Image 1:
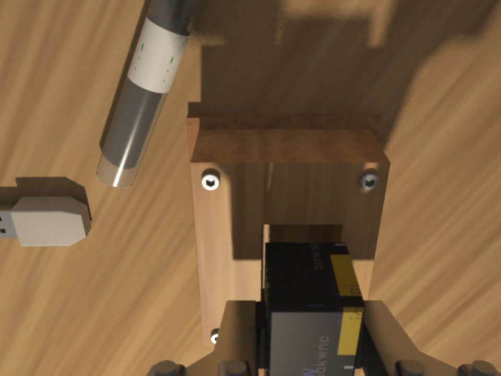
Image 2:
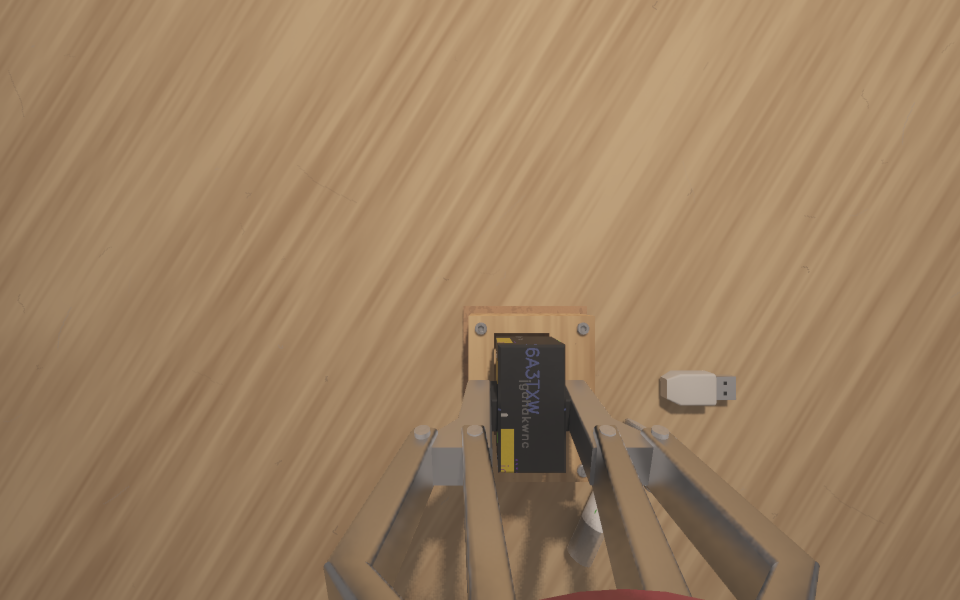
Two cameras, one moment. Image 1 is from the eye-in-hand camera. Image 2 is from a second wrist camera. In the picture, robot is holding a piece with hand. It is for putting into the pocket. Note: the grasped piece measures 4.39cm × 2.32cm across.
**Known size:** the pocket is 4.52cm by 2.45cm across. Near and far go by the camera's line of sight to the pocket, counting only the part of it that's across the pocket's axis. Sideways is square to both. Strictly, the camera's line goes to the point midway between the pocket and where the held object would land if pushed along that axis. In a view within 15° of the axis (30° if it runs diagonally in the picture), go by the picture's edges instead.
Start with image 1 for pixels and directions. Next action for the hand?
It's lined up and straight, so push it straight in.
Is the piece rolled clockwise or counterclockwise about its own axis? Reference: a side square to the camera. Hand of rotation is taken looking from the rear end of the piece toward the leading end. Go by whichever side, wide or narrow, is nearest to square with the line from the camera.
clockwise
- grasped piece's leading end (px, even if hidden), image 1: (300, 297)
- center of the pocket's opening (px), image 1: (298, 282)
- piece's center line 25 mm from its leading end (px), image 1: (310, 363)
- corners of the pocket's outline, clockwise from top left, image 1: (261, 224), (342, 224), (329, 331), (260, 331)
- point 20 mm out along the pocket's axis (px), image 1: (304, 328)
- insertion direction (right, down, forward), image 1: [0.00, -0.49, 0.87]
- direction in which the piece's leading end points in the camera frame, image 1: [0.00, -0.49, 0.87]
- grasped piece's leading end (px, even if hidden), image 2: (523, 388)
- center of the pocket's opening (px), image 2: (521, 383)
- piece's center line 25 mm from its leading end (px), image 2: (531, 406)
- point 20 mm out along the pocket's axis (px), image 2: (527, 397)
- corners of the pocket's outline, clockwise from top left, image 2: (494, 332), (549, 332), (549, 435), (494, 435)
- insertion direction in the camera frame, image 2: [0.00, 0.01, 1.00]
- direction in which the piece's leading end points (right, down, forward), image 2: [0.00, 0.01, 1.00]
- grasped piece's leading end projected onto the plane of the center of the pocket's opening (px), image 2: (521, 383)
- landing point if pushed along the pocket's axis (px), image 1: (298, 282)
